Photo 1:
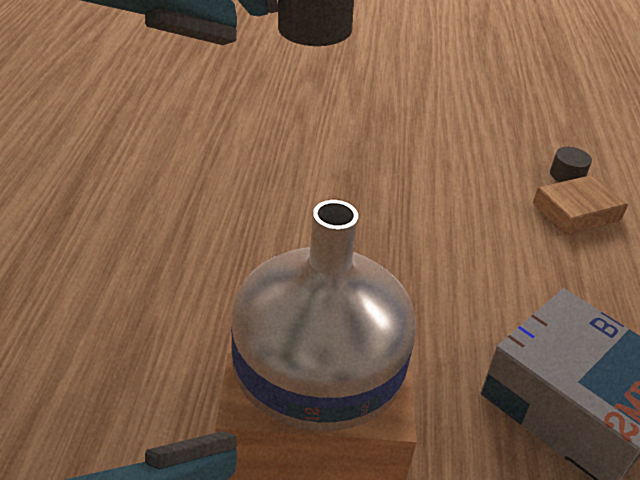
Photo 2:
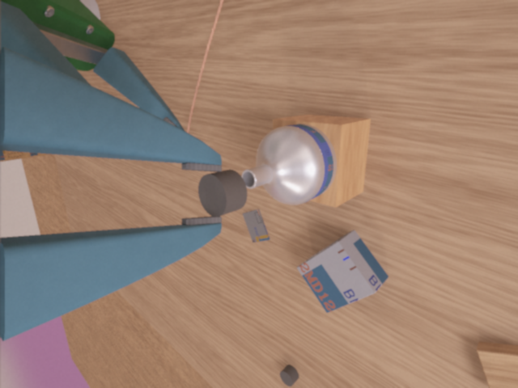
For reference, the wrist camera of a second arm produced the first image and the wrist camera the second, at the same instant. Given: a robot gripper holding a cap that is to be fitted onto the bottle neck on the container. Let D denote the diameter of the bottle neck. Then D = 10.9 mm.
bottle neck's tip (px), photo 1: [335, 214]
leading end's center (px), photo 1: [315, 29]
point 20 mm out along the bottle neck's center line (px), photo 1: [343, 143]
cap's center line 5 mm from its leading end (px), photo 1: [315, 9]
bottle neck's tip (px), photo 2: [248, 179]
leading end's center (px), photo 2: [233, 189]
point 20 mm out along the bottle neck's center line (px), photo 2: [221, 188]
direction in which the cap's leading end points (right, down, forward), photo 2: [0.68, -0.21, 0.70]
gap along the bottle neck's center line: 34.5 mm
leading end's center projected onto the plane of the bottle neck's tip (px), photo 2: [284, 172]
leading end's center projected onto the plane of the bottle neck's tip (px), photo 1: [306, 153]
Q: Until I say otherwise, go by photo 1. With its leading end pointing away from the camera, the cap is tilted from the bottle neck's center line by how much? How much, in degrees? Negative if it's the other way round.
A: 1
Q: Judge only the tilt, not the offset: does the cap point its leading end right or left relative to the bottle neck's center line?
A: right
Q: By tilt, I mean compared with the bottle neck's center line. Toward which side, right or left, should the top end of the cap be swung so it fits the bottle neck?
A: right
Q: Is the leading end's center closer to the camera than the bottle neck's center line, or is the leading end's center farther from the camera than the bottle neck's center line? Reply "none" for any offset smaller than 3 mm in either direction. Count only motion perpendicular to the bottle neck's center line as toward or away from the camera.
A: farther
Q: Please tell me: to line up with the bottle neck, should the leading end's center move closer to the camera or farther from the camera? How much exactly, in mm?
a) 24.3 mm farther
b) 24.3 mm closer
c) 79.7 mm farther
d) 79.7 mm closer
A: b
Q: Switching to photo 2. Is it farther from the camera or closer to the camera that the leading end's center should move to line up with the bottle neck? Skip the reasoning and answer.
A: farther
